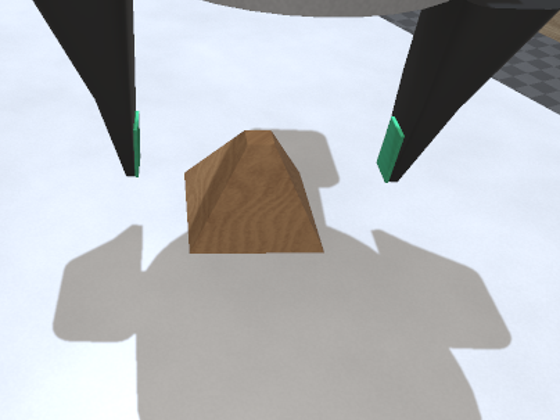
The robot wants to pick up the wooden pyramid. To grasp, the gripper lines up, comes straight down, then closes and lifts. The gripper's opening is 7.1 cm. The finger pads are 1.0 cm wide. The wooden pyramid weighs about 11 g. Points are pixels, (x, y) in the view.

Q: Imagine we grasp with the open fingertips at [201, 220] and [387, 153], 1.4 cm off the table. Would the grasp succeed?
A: No.
